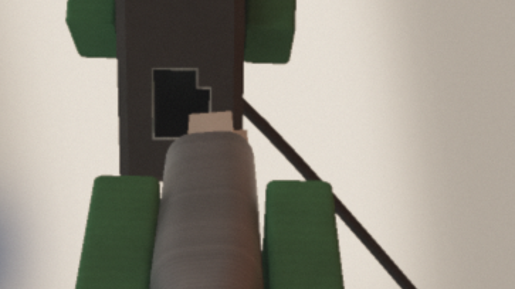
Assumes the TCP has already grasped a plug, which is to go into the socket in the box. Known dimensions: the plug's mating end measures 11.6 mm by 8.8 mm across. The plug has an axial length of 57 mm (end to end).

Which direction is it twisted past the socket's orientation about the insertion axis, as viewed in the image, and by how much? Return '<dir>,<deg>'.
counterclockwise,6
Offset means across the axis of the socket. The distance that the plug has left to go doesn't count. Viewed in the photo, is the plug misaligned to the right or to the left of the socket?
Right
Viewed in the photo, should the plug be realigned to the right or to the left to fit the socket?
Left
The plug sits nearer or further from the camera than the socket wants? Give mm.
Further, 3.3 mm.
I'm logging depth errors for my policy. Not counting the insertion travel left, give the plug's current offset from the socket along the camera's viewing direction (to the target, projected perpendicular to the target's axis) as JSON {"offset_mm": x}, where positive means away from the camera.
{"offset_mm": 3.3}
